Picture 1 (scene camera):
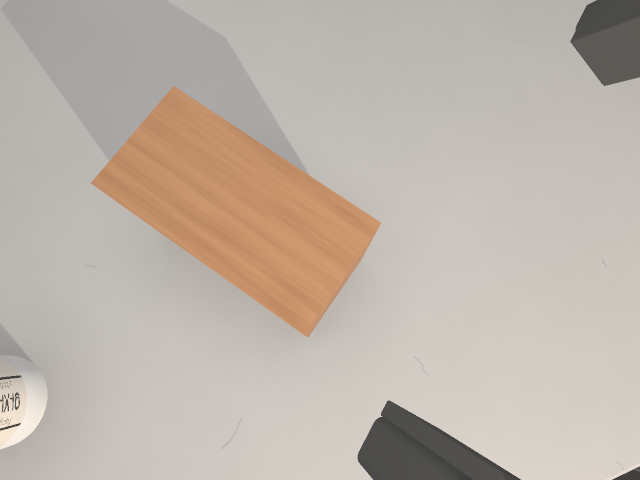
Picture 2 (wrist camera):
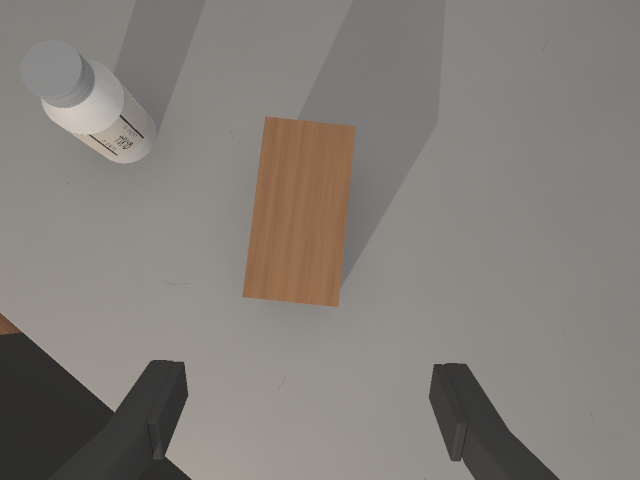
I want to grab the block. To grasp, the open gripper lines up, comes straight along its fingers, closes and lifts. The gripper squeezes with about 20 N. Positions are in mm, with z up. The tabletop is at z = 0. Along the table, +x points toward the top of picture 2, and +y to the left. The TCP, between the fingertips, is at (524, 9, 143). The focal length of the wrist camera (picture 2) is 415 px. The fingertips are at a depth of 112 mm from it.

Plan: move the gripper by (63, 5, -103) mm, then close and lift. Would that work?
Yes.
